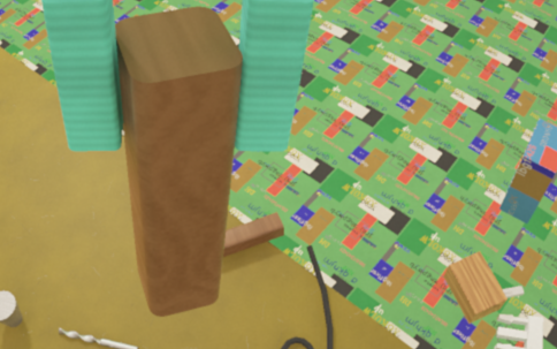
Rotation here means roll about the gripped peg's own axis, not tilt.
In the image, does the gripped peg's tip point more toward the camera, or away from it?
away

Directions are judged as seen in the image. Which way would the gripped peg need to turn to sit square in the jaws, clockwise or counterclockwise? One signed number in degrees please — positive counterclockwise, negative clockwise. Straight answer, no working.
-16

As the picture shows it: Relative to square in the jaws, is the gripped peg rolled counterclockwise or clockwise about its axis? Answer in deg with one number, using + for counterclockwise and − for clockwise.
16
